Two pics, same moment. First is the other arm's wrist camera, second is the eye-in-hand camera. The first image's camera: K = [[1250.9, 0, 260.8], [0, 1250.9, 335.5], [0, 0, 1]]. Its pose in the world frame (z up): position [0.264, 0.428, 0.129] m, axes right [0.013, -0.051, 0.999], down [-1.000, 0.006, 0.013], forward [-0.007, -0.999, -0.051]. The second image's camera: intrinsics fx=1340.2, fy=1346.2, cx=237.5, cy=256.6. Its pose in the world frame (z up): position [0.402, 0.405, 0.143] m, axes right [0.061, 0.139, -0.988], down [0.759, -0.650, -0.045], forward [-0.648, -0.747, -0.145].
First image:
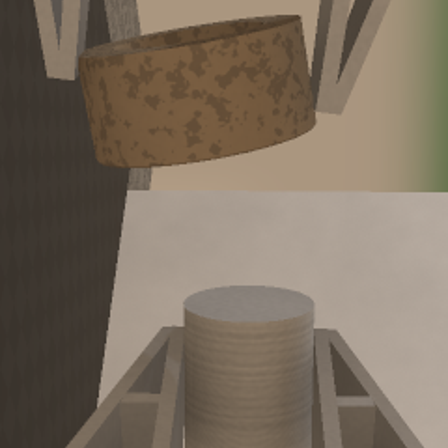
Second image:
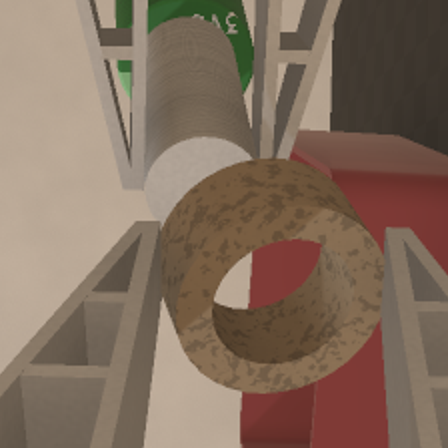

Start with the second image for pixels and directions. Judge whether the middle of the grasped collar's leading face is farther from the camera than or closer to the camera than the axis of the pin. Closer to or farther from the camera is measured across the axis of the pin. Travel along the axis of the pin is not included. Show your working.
The second image: leading end at [256, 250], pin at [203, 189]
The first image: leading end at [206, 141], pin at [249, 302]
Let g be the gap along the axis, d the offset away from the second image's camera, and s the offset to the right in the second image
s ≈ 5.8 mm
In the second image it looks 8.8 mm out along the axis: 0.49 g + 0.87 d - 0.03 s = 8.8
In the first image it looks 20.0 mm out along the axis: 0.96 g + 0.28 d - 0.05 s = 20.0
Solving: g = 21.7 mm, d = -1.9 mm
=> closer

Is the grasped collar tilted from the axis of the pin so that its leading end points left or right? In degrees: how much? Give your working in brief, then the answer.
Leading end at [256, 250]
10 mm back along its center line: [277, 290]
If it were straight, that would be at [264, 292]
The difference has a component of 13.1 px right
At about 7.93 px/mm, that's 13.1 / 7.93 = 1.7 mm
Its rear end leans asin(1.7 / 10) = 10° that way, so its leading end points left
=> left, 10 deg

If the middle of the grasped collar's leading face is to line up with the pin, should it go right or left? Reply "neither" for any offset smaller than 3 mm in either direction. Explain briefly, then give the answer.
Leading end at [256, 250], pin at [203, 189]
Gap along the axis ≈ 21.7 mm
Pushed straight on, it lands at [241, 172]
Its miss has a component of 39.5 px right
Scale that way ≈ 6.84 px/mm
Offset = 39.5 / 6.84 = 5.8 mm
=> left
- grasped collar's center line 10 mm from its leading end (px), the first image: [192, 59]
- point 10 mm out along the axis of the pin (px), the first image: [249, 228]
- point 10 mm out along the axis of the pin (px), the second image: [208, 224]
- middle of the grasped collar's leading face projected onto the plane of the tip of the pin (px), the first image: [207, 309]

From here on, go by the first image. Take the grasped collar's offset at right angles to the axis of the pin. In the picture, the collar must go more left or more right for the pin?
More right

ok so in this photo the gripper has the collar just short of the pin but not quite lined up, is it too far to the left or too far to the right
too far to the left
